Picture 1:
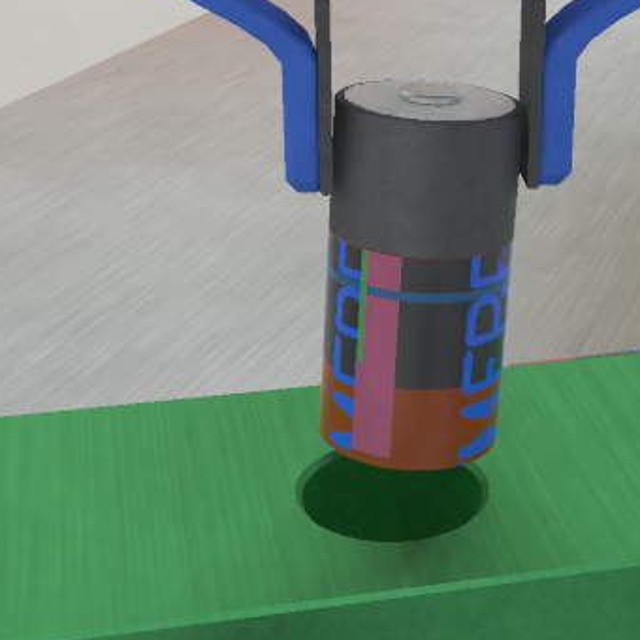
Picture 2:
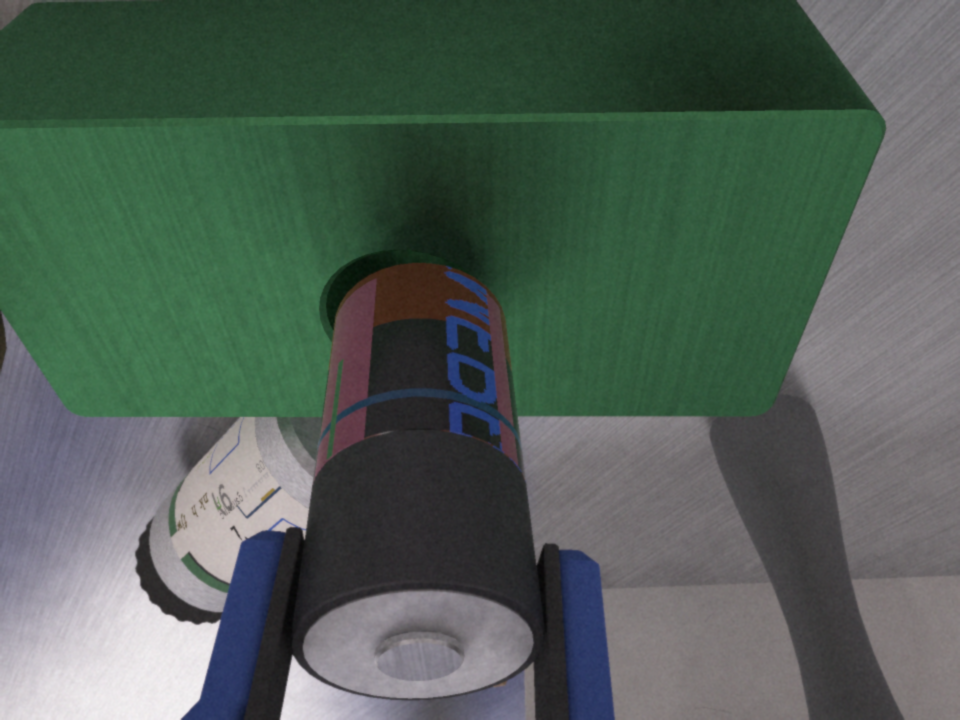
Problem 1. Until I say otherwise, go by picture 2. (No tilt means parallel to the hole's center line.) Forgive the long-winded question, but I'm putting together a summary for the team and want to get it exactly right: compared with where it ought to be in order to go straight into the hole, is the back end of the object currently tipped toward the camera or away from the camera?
Toward
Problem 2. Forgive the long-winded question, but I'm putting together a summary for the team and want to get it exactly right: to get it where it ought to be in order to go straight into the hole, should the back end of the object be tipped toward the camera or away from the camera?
Away
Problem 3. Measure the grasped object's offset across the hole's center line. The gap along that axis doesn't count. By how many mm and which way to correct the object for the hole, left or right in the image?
2 mm left
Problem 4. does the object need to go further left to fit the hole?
yes
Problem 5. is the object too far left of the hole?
no
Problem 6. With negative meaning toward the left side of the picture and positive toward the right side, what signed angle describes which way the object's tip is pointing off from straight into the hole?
-3.6°
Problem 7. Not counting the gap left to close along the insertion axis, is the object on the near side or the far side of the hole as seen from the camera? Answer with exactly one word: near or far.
near
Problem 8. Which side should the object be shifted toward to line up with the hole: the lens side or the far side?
the far side
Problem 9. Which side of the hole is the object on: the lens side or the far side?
the lens side
